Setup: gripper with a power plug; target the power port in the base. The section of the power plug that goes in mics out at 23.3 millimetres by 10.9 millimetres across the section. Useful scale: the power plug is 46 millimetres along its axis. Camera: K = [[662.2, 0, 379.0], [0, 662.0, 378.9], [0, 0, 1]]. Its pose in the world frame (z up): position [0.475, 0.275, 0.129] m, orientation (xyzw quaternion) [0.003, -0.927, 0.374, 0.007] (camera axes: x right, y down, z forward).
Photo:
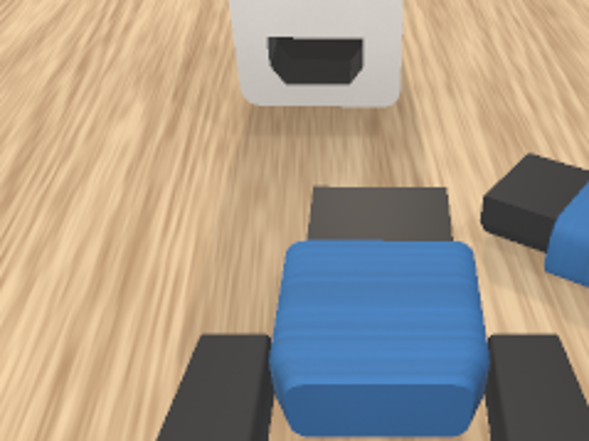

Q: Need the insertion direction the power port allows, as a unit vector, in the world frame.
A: [0.00, -1.00, 0.00]

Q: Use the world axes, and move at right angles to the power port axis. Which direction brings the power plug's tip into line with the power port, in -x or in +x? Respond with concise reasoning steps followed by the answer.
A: Move right ≈ -16.0 mm, along [-0.99, 0.00, -0.11]
Move away from the camera ≈ 1.5 mm, along [0.11, 0.00, -0.99]
x: -16.0 × -0.99 + 1.5 × 0.11 = 16.0 mm
Answer: +x

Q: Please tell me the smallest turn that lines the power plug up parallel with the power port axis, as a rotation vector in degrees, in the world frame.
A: [2, 0, 0]

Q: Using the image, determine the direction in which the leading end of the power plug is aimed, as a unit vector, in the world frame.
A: [0.00, -1.00, 0.04]

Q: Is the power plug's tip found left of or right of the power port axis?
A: right

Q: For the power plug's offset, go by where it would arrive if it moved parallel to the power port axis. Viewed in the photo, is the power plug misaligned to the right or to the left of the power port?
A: Right
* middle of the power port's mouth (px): (316, 61)
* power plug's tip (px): (380, 212)
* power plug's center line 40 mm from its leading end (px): (379, 377)
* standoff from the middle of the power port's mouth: 69.3 mm
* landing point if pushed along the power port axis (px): (379, 63)
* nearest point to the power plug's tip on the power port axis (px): (290, 210)
